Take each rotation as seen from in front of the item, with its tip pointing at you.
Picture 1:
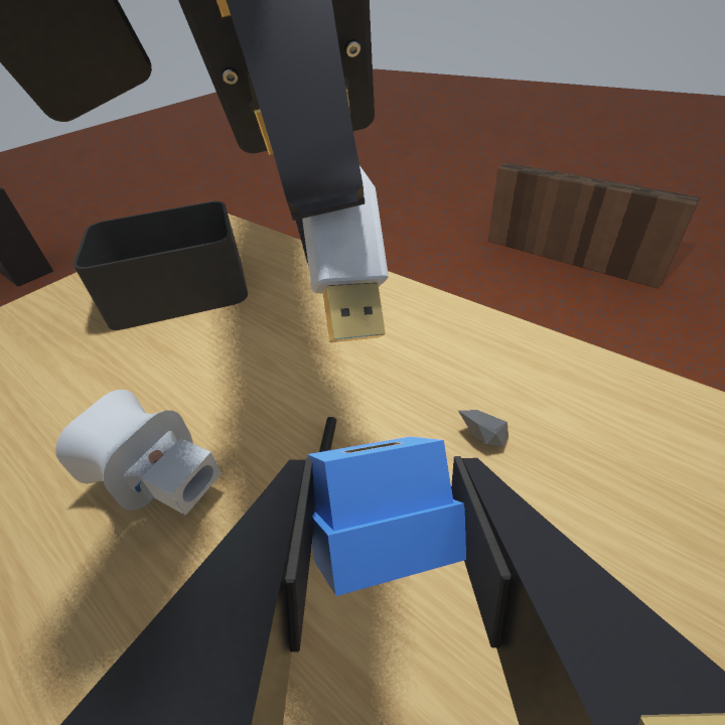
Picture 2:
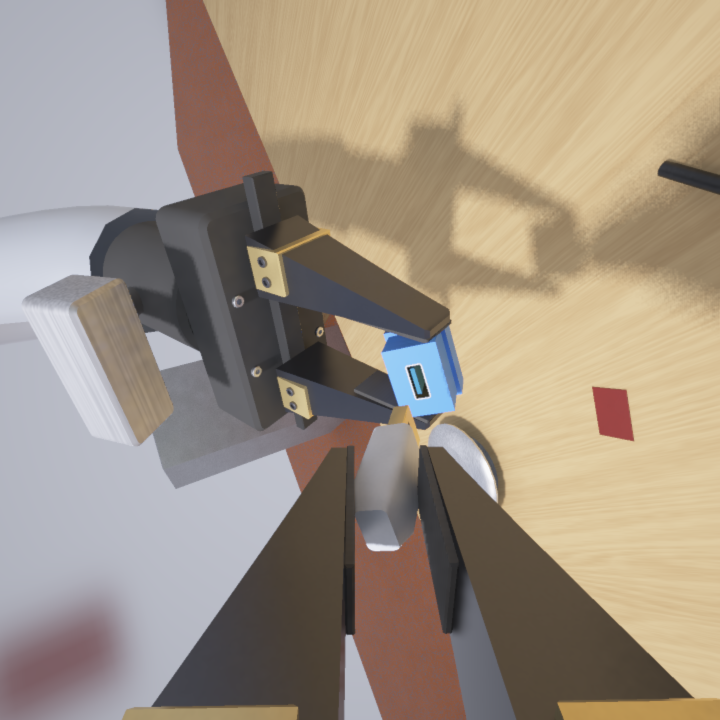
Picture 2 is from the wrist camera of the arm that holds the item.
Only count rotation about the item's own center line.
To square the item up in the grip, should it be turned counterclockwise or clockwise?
Counterclockwise
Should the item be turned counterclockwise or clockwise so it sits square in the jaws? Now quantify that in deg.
Counterclockwise, 19°
